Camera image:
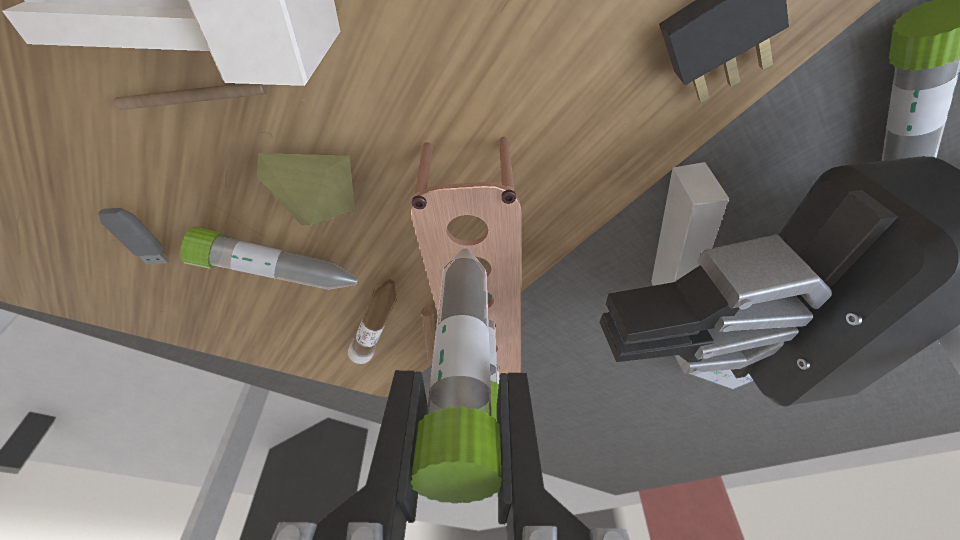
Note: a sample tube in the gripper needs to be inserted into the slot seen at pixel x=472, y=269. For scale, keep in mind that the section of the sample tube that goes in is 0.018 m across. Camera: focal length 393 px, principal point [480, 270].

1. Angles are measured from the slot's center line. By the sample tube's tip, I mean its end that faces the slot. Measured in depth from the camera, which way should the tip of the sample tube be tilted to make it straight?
Toward the camera
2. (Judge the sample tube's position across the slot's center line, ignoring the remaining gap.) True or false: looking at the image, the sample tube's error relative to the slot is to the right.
False
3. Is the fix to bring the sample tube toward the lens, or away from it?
Away from the lens, 27 mm.
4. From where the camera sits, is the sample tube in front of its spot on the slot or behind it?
in front
